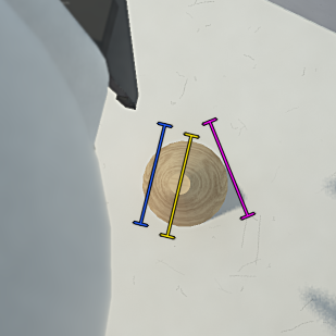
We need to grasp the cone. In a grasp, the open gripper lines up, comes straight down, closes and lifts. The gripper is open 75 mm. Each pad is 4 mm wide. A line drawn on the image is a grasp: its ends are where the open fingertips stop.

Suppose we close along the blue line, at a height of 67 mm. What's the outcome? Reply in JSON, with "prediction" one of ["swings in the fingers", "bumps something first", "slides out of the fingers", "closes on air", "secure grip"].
{"prediction": "closes on air"}
